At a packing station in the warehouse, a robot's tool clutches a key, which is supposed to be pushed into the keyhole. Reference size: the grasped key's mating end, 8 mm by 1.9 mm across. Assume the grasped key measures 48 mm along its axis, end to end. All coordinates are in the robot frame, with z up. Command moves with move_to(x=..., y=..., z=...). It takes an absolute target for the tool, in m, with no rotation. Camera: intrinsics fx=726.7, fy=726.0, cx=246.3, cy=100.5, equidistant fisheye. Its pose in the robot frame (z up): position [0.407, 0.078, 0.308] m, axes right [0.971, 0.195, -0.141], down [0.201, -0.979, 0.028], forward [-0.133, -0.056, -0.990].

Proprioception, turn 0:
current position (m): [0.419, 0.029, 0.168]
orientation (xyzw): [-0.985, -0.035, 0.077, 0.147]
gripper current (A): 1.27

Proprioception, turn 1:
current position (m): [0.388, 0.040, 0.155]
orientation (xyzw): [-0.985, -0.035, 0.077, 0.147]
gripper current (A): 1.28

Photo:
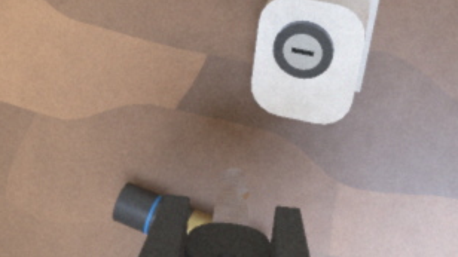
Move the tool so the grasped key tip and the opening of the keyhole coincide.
move_to(x=0.394, y=0.076, z=0.081)
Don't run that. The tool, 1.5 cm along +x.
move_to(x=0.403, y=0.040, z=0.155)
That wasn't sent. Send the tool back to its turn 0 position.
move_to(x=0.419, y=0.029, z=0.168)
